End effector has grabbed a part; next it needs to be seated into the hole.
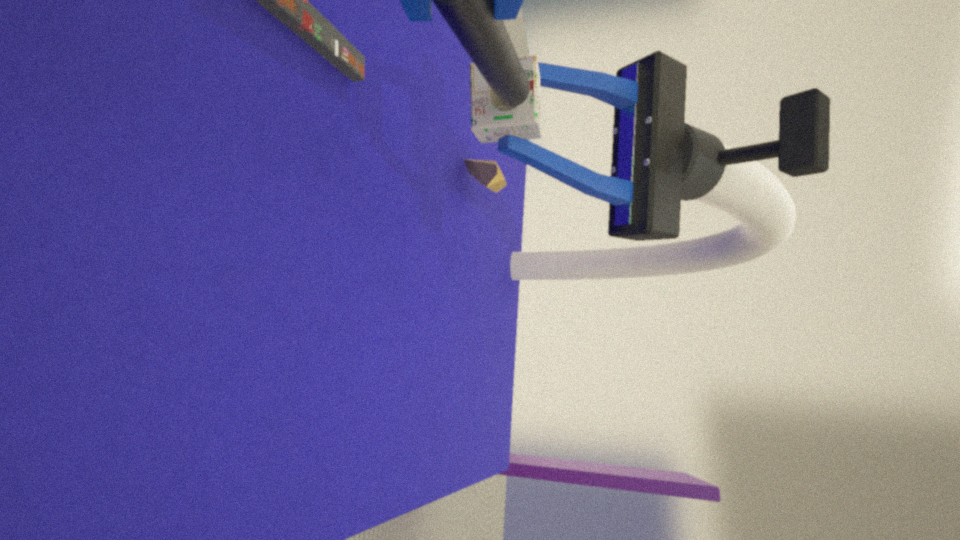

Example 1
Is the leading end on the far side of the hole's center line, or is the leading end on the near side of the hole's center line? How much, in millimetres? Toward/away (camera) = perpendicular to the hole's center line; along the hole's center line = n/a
Near side, 3.8 mm
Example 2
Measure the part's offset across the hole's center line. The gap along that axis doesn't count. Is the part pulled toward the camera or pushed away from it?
pulled
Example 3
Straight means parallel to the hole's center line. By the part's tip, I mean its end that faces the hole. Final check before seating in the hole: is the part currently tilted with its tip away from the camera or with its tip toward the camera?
It is tilted with its tip 2° toward the camera.
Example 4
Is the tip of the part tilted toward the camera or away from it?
toward
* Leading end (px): (513, 89)
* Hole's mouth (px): (506, 93)
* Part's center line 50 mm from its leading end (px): (492, 51)
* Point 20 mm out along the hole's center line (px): (501, 81)
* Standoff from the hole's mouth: 11.0 mm
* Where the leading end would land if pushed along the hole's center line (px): (515, 96)
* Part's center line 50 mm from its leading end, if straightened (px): (499, 51)
